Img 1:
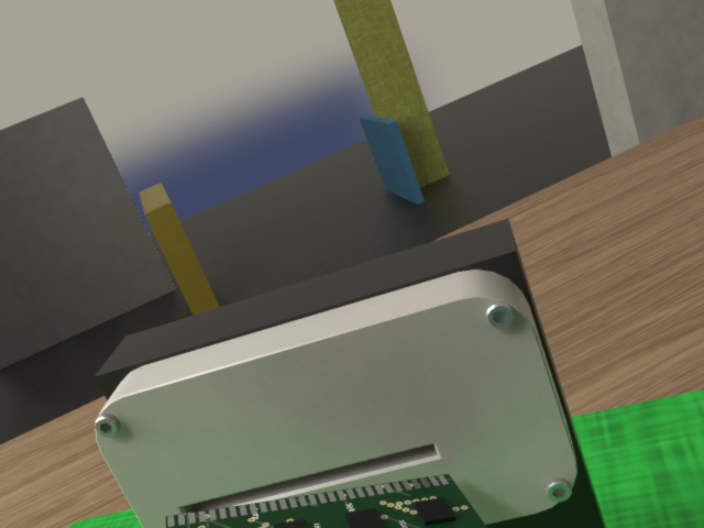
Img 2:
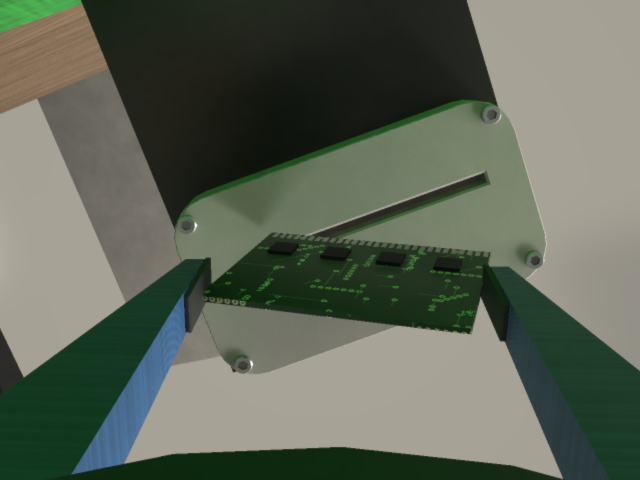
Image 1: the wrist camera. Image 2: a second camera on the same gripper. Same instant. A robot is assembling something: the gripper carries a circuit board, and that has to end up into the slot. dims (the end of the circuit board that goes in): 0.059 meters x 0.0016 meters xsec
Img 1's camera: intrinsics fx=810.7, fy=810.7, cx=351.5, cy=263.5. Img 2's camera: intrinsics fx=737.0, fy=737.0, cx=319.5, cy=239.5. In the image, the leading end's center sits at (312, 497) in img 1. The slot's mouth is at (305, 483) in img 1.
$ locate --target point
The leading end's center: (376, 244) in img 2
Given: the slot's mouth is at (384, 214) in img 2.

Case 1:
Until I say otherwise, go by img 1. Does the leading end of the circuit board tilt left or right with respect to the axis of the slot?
Left
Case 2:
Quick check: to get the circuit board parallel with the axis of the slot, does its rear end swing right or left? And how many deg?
18° left
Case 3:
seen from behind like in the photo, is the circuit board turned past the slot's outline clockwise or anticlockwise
clockwise
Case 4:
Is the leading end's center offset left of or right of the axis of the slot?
Right
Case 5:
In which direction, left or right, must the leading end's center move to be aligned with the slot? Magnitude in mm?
2.2 mm left
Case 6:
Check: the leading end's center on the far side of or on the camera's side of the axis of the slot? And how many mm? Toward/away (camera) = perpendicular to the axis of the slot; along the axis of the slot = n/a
6.6 mm to the camera's side
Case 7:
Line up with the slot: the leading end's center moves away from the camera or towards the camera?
Away
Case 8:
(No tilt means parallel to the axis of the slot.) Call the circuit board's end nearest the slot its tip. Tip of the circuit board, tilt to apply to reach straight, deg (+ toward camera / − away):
11°
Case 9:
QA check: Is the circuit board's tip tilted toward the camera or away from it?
The tip is tilted 11° away from the camera.
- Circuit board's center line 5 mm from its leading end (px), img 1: (317, 510)
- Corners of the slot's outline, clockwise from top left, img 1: (182, 508), (433, 445), (437, 456), (187, 518)
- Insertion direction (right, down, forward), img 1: [0.10, -0.38, 0.92]
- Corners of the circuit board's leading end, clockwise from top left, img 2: (275, 232), (486, 251), (486, 257), (275, 237)
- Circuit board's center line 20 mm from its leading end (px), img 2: (358, 270)
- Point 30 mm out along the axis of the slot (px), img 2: (402, 236)
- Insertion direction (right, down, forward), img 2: [-0.06, -0.21, 0.98]
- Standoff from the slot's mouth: 11.8 mm
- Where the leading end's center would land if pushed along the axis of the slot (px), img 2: (371, 235)
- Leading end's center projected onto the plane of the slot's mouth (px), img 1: (320, 462)
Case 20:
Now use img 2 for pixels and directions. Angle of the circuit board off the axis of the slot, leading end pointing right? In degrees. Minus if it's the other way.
20
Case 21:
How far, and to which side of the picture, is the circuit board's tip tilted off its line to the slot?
20° to the right
